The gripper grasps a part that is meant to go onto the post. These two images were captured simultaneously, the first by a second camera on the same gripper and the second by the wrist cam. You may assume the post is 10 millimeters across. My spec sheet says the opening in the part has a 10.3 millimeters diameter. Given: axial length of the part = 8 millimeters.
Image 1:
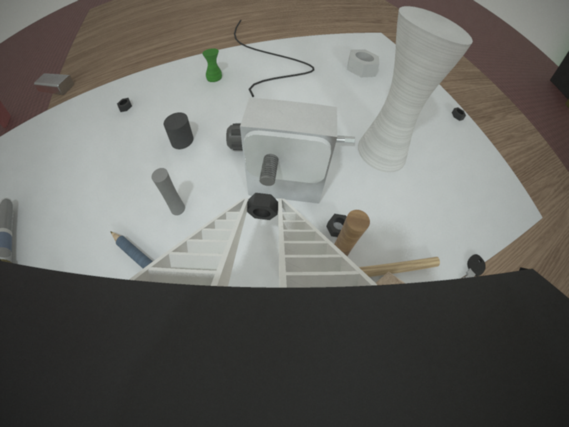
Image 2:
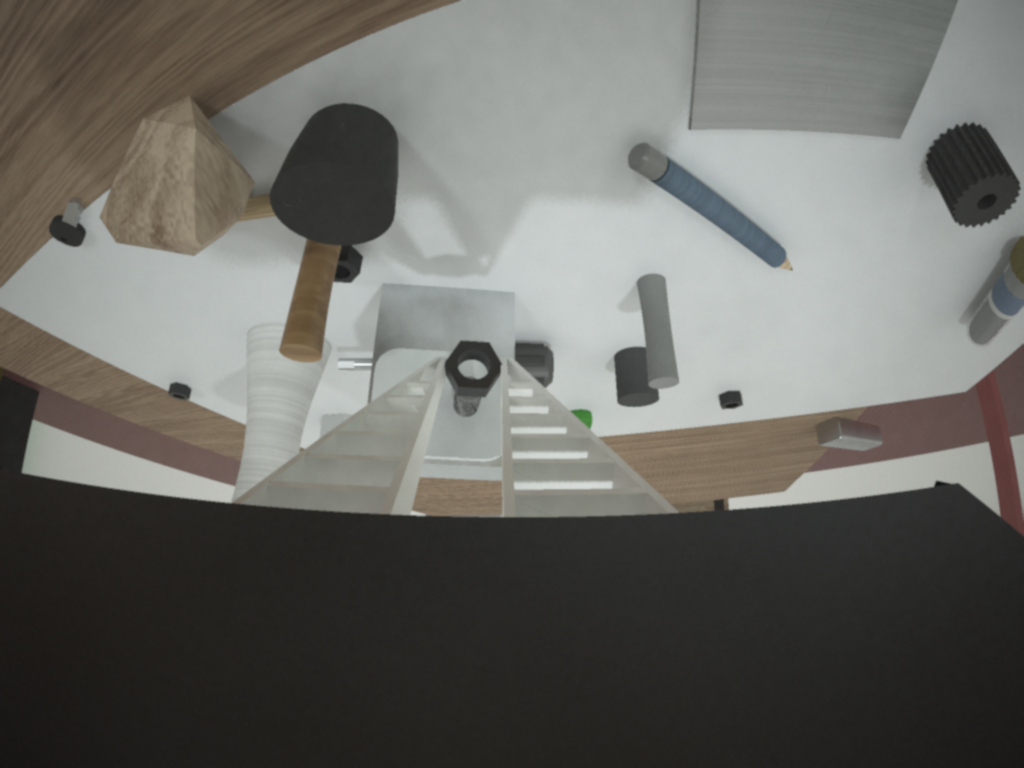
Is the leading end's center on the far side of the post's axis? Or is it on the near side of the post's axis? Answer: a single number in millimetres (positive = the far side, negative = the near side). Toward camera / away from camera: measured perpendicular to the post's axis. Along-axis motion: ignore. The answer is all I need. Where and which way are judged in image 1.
0.0
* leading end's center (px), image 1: (263, 200)
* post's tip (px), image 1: (266, 181)
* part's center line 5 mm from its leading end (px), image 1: (262, 207)
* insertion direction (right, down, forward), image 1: [0.11, -0.87, 0.48]
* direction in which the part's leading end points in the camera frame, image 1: [0.11, -0.87, 0.48]
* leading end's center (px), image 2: (472, 374)
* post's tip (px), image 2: (469, 388)
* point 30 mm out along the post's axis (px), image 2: (476, 353)
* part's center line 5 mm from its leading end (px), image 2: (473, 368)
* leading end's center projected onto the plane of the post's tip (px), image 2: (469, 388)
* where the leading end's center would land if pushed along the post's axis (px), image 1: (267, 181)
